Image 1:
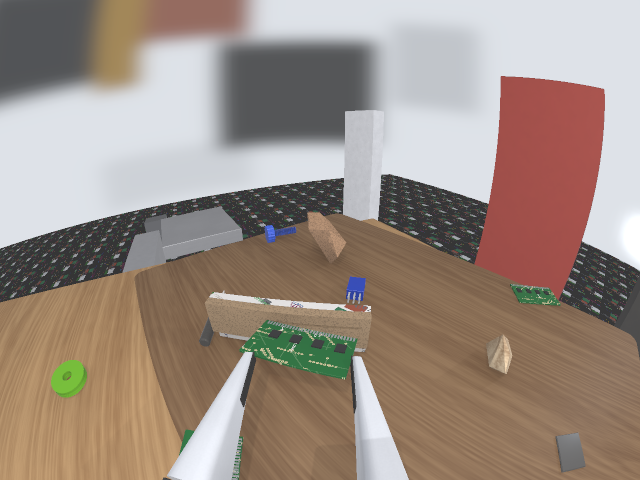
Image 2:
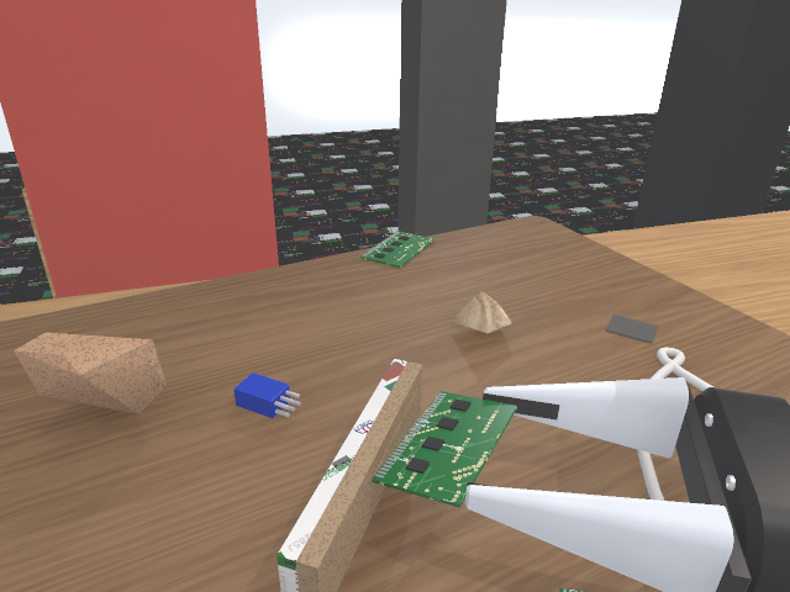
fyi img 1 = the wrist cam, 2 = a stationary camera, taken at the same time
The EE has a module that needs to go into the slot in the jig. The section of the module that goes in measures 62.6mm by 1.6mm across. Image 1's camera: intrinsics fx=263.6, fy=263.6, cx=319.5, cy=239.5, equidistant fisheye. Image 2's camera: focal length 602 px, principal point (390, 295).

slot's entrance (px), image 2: (397, 428)

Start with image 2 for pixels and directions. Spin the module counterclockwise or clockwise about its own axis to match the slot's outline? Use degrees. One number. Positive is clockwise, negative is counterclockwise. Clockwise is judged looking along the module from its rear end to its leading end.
0

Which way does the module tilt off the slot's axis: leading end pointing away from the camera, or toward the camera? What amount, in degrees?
14° away

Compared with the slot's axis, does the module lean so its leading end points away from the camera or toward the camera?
away
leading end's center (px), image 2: (409, 432)
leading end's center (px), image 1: (310, 330)
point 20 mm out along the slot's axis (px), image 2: (442, 438)
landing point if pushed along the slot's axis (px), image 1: (311, 324)
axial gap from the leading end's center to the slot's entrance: 6 mm

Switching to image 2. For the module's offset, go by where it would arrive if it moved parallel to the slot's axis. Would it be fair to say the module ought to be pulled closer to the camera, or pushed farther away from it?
pushed
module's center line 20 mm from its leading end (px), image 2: (452, 442)
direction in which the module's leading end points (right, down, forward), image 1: [0.28, -0.24, 0.93]
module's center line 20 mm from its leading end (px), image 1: (299, 348)
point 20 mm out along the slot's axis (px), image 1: (309, 347)
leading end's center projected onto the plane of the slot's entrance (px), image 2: (396, 429)
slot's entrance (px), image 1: (313, 325)
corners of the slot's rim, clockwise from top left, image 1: (269, 320), (360, 327), (359, 329), (269, 322)
